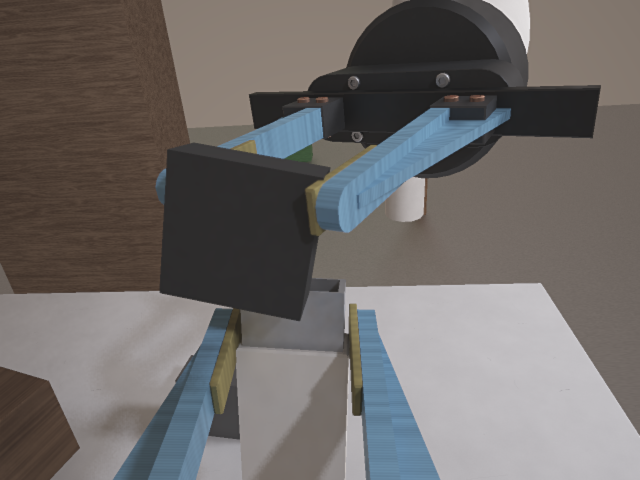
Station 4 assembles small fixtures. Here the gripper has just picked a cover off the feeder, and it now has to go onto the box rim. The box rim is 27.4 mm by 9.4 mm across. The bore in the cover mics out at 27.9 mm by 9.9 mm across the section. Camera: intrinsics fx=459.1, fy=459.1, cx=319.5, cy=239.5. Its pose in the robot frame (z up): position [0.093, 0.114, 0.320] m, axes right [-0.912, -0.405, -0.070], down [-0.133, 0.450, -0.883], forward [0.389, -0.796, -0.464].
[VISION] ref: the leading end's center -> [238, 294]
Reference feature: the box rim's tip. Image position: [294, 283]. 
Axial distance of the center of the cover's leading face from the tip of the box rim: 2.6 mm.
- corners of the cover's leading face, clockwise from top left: [159, 293], [184, 270], [308, 295], [299, 322]
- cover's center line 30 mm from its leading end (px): [252, 171]
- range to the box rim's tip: 12.4 cm
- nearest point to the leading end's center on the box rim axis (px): [294, 274]
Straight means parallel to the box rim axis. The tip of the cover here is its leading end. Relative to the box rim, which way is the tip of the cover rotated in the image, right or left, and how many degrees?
Left, 9 degrees
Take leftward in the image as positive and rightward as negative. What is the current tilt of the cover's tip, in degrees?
9°
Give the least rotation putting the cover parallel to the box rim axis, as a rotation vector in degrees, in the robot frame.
[-3, 8, 2]
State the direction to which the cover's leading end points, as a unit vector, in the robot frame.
[0.14, 0.24, -0.96]
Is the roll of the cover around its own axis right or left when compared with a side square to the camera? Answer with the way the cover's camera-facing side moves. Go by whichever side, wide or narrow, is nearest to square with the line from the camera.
left
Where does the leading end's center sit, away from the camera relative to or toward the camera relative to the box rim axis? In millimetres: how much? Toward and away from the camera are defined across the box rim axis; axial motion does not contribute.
toward, 11.3 mm
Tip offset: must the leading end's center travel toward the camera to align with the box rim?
no
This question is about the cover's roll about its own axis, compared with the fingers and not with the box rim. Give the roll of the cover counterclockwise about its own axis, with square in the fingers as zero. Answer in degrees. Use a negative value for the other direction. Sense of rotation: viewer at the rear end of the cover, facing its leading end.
24
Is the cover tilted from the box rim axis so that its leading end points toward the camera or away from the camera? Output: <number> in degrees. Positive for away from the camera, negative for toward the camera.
2
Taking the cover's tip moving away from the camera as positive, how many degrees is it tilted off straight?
2°
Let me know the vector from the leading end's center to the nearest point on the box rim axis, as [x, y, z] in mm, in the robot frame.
[-6.3, -16.7, -3.2]
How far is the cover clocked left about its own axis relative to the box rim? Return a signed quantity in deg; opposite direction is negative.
1
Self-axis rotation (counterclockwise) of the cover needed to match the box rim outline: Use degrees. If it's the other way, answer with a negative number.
1
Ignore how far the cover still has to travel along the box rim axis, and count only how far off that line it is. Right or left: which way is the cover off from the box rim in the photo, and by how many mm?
Left, 14.1 mm
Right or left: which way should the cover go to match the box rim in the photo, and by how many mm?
Right, 14.1 mm
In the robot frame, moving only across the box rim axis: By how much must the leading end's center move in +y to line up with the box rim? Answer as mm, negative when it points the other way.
-16.7
